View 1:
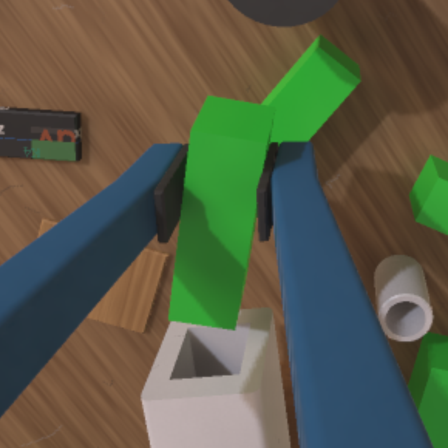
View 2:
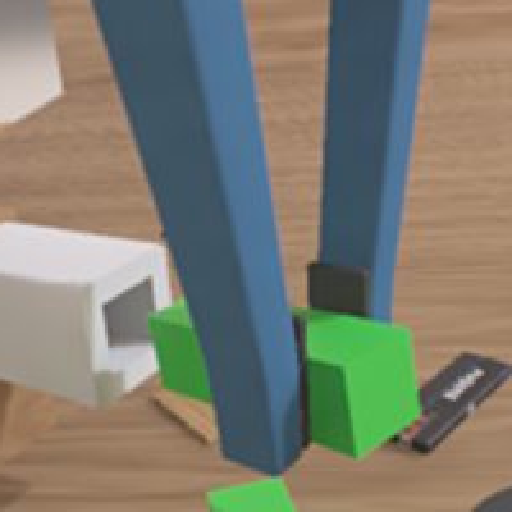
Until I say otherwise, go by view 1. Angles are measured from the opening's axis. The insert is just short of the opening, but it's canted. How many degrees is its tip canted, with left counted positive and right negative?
+13°

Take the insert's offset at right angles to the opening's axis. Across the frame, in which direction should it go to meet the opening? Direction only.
left

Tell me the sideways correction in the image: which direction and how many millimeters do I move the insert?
Left, 1.2 mm

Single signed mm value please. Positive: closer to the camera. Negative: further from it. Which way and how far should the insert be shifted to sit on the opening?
-0.9

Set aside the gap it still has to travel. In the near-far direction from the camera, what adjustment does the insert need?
Move it farther from the camera.

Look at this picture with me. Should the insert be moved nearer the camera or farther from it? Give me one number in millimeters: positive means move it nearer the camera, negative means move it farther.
-0.9 mm

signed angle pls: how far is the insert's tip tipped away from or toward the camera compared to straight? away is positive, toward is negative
+12°
